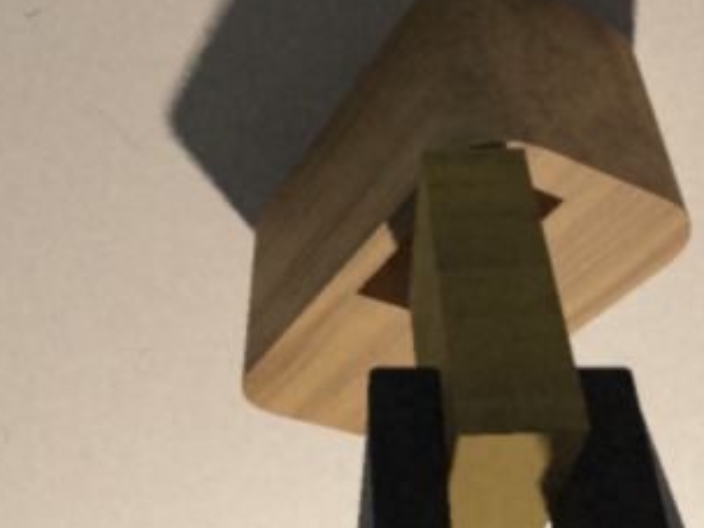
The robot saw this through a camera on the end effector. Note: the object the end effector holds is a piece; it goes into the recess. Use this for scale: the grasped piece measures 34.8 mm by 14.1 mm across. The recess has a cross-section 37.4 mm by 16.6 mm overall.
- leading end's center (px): [460, 228]
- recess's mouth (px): [453, 249]
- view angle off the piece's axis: 52°
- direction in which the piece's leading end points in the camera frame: [-0.04, -0.76, 0.65]
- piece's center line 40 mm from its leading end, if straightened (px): [487, 482]
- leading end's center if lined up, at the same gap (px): [455, 271]
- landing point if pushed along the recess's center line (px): [458, 206]
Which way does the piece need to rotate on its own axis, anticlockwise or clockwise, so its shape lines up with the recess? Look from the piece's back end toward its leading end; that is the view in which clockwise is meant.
clockwise
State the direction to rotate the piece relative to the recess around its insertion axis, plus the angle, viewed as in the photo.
clockwise, 28°
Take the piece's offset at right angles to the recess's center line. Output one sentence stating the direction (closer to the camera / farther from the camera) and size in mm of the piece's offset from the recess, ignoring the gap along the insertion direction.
The piece is 10.8 mm closer to the camera.
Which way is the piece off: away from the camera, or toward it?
toward
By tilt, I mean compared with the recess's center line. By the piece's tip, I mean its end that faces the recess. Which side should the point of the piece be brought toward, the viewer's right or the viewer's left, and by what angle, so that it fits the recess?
The viewer's right, 2°
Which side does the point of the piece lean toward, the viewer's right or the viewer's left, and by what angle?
The viewer's left, 2°
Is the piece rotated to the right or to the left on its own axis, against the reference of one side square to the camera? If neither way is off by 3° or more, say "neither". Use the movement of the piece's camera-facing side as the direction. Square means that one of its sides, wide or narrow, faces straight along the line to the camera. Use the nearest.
right
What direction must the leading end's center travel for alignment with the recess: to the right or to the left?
left
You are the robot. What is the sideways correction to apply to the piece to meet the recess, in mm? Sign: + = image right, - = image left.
-1.5 mm
